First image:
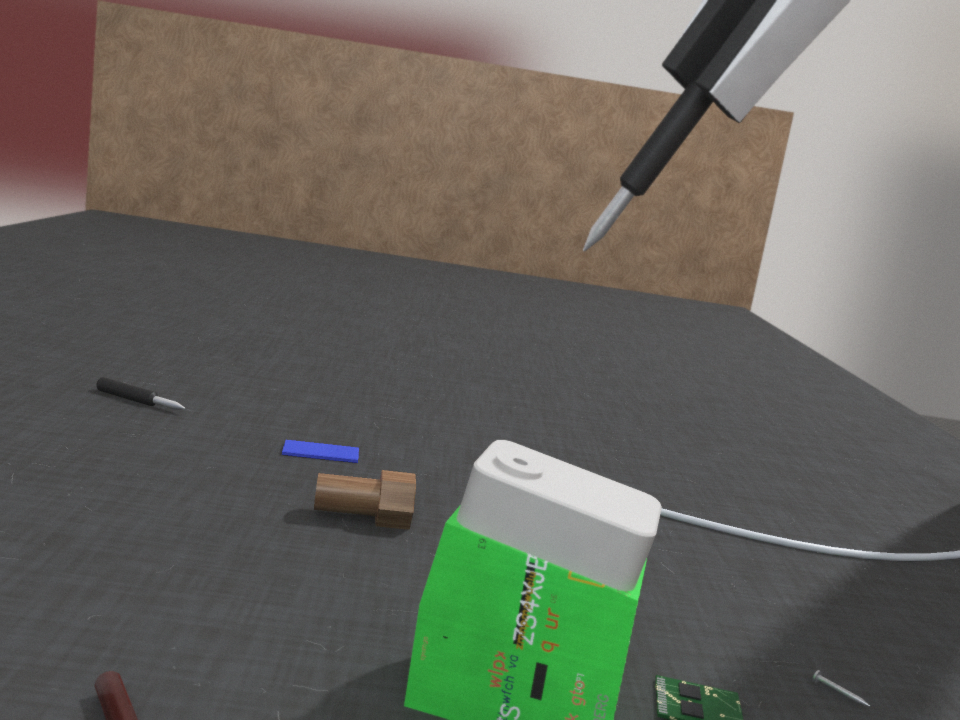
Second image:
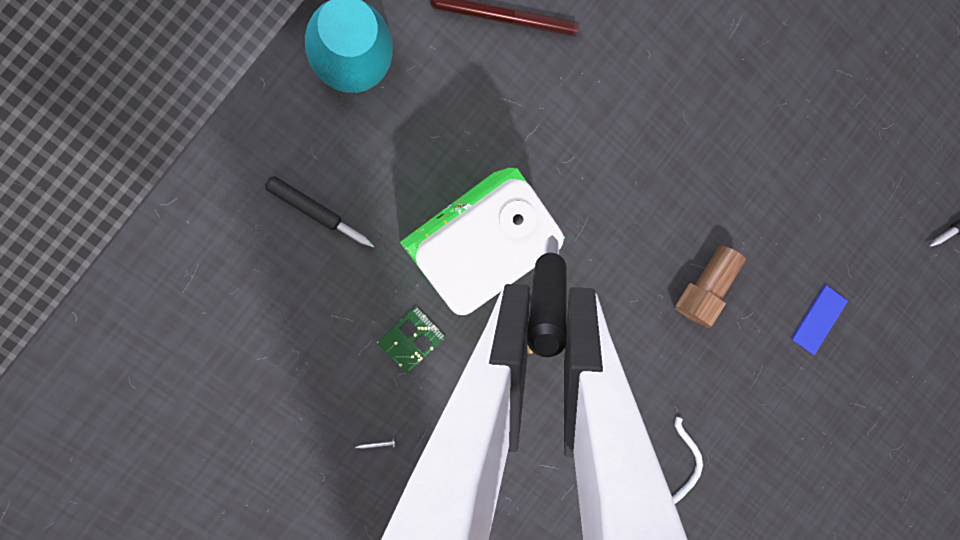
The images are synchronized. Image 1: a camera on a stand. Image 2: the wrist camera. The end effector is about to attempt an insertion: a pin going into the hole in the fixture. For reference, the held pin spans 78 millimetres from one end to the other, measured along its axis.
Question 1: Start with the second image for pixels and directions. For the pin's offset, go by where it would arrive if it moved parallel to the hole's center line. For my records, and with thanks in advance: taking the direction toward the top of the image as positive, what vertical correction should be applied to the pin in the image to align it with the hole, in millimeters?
-2.2 mm
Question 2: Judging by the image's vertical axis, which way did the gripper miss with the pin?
Up
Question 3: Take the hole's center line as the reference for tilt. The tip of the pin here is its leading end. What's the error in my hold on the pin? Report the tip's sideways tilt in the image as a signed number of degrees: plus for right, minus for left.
11°
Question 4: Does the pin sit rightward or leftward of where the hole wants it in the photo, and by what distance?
Rightward, 1.6 mm
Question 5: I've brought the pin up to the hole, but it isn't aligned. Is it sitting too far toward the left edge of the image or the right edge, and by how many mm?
The right edge, 1.6 mm
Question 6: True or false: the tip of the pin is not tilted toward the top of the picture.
False
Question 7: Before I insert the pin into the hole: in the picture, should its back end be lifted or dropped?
Lifted
